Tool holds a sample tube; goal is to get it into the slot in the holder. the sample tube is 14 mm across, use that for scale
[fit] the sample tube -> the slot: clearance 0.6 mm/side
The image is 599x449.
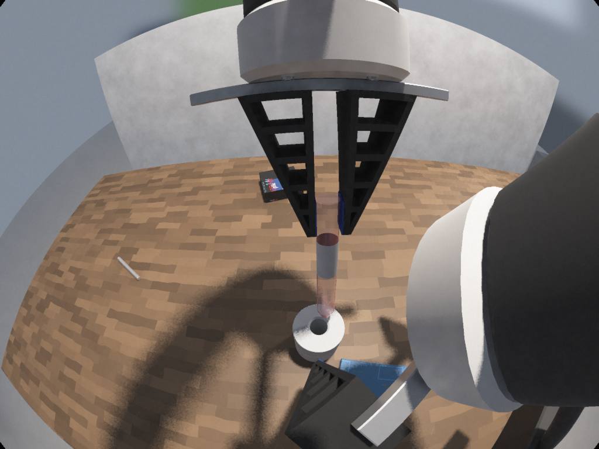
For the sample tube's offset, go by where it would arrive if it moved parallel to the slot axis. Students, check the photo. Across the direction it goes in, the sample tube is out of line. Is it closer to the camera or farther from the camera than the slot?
Farther
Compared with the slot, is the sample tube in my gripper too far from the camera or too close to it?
It's too far from the camera.
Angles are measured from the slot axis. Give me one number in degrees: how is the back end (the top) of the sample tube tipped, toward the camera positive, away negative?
-14.2°
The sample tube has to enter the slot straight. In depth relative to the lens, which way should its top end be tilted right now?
Toward the lens
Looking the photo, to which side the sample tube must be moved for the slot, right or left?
Left
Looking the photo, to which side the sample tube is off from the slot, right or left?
Right
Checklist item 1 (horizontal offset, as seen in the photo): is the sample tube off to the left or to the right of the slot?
Right
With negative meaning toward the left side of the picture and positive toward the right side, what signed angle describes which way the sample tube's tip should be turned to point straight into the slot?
-4.4°
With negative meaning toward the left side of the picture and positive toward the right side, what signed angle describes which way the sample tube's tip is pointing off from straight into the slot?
+4.4°
